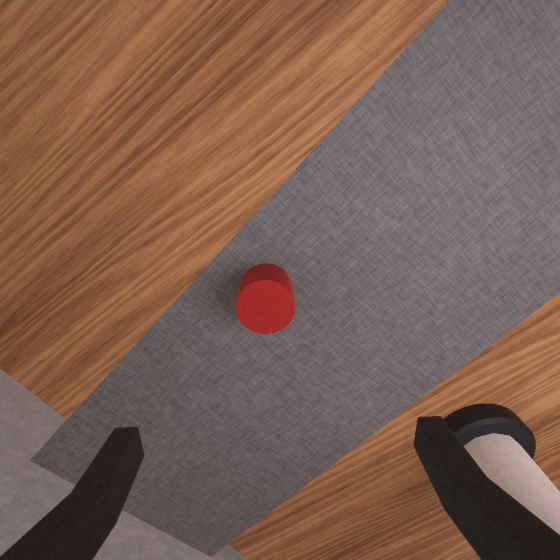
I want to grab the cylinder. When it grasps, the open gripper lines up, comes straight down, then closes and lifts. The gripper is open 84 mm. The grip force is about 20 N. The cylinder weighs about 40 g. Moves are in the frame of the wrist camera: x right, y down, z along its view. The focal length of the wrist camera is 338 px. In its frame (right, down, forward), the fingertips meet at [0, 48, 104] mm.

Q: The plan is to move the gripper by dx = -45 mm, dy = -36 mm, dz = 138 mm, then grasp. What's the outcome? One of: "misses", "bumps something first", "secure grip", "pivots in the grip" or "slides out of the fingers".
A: bumps something first

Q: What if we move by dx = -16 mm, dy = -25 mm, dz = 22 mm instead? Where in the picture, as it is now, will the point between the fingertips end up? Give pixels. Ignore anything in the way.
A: [236, 343]

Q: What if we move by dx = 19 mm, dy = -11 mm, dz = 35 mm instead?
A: [324, 370]

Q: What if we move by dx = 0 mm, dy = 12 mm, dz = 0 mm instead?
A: [279, 476]
